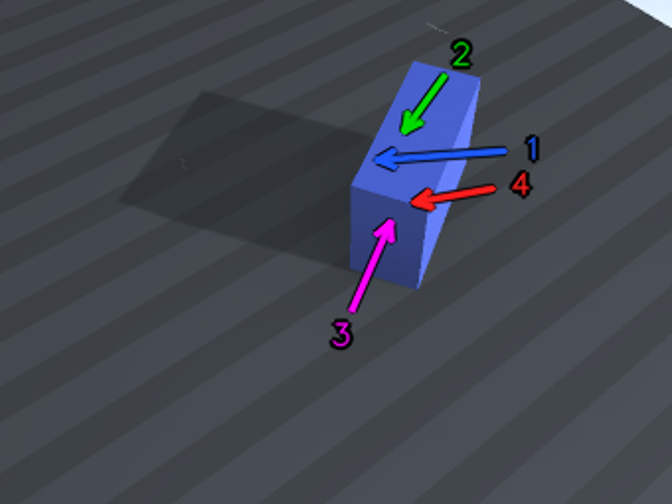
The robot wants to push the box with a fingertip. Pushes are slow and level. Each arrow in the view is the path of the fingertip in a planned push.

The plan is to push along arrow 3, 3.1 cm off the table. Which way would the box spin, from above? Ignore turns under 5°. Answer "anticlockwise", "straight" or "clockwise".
straight
